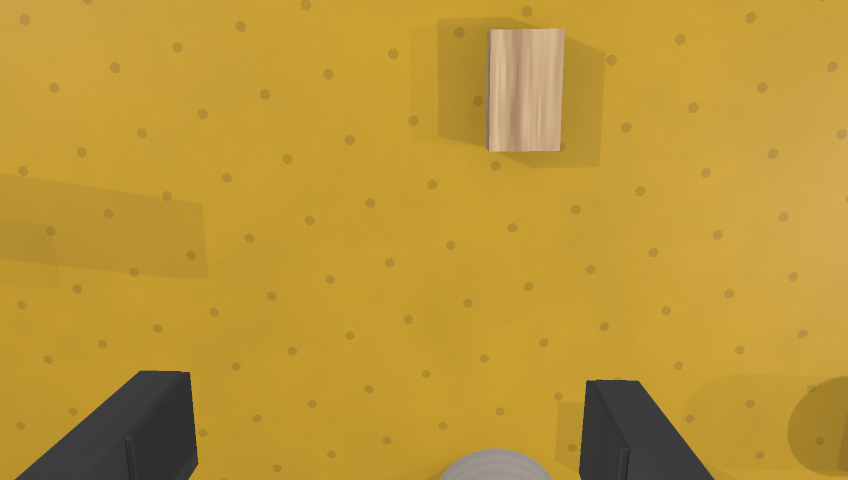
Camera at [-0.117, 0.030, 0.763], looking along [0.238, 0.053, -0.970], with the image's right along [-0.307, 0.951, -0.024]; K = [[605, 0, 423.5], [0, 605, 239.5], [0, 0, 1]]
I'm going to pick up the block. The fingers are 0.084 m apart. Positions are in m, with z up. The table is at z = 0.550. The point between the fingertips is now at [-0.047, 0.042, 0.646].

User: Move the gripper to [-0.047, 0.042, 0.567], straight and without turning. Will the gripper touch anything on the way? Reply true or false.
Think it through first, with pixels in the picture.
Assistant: Path of the gripper's tip: [387, 422] to [406, 299]
Height above the table: 0.096 m to 0.017 m
Nothing is in the way.
Answer: false

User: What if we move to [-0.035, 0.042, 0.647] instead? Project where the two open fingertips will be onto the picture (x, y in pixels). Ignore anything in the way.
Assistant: [182, 465] and [562, 474]

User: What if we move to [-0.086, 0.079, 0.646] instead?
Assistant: [411, 308] and [824, 316]

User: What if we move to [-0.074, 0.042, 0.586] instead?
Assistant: [291, 239] and [568, 243]

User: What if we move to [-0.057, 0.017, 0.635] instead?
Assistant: [117, 324] and [484, 331]

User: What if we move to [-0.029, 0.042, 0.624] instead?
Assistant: [212, 432] and [536, 440]

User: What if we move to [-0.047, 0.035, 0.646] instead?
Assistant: [163, 409] and [551, 417]

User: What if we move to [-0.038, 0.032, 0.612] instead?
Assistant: [203, 371] and [508, 377]
